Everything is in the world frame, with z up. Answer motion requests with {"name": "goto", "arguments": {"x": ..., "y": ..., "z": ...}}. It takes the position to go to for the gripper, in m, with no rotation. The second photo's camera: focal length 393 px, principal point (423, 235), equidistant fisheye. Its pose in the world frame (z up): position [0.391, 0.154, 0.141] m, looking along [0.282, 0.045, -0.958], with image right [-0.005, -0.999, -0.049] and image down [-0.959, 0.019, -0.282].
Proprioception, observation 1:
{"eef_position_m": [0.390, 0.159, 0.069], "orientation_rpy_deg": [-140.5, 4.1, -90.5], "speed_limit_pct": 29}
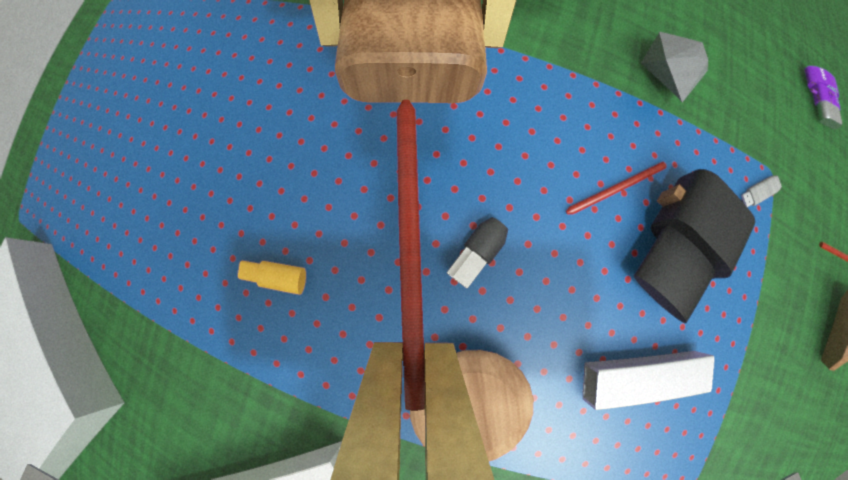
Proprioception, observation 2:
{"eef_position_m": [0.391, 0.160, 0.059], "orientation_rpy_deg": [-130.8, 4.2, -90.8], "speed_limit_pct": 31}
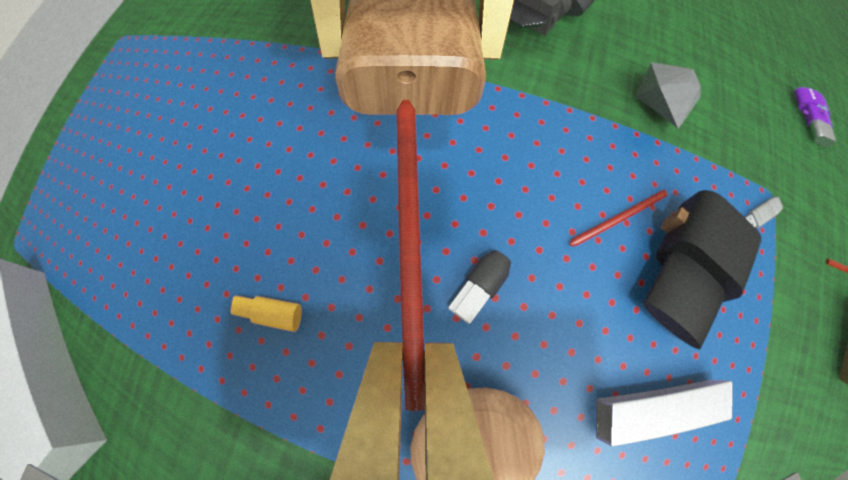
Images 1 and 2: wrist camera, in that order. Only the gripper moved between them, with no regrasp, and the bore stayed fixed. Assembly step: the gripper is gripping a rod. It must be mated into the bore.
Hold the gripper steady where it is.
{"name": "goto", "arguments": {"x": 0.391, "y": 0.160, "z": 0.059}}
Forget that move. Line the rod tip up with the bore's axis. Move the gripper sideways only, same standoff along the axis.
{"name": "goto", "arguments": {"x": 0.391, "y": 0.160, "z": 0.057}}
